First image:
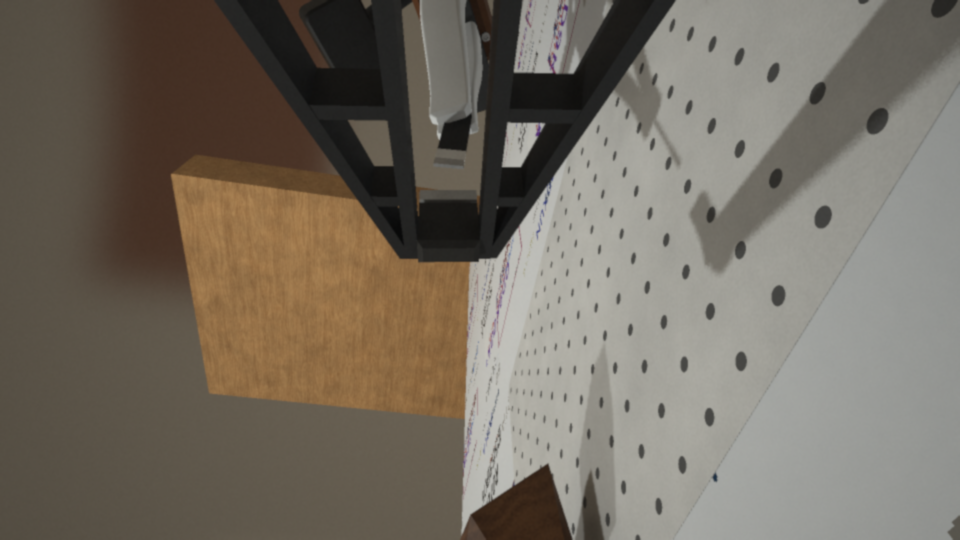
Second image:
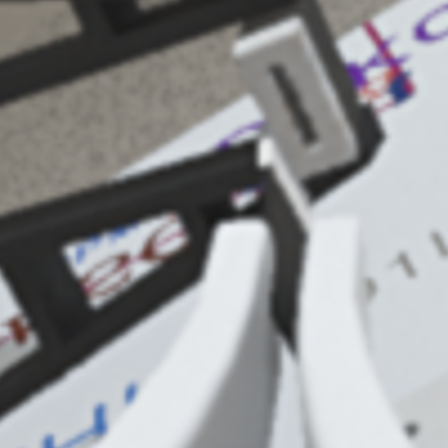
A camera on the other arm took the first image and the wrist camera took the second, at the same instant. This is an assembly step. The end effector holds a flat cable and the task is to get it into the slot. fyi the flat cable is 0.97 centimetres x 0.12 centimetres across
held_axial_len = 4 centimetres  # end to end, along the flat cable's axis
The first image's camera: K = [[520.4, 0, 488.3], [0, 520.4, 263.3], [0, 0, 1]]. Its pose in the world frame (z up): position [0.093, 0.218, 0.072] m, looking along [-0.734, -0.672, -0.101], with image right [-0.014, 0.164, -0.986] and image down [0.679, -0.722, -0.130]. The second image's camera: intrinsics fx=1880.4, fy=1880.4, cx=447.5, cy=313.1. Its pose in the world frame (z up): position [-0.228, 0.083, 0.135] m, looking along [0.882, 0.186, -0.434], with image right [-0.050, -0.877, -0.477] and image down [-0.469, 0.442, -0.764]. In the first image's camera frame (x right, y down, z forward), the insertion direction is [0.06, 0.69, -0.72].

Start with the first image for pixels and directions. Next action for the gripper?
Swing the flat cable's back end 6.2 deg left and 3.2 deg to the near side, pivoting on its tip. Then guide it straight in.
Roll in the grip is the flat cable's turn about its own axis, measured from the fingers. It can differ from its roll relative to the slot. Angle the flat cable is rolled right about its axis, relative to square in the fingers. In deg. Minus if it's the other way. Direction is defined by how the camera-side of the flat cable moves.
+21.0
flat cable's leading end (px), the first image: (448, 166)
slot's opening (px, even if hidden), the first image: (448, 200)
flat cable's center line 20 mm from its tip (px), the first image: (454, 137)
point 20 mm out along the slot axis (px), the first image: (448, 162)
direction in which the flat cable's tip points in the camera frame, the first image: [-0.05, 0.64, -0.77]
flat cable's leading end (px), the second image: (284, 163)
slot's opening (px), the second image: (294, 107)
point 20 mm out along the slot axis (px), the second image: (282, 168)
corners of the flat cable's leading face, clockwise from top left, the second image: (258, 126), (268, 121), (309, 199), (299, 203)
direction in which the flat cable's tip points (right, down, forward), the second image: [-0.11, -0.48, 0.87]
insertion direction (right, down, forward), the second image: [-0.01, -0.41, 0.91]
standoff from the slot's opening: 17.9 mm
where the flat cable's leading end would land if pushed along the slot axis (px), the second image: (294, 108)
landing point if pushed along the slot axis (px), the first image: (448, 199)
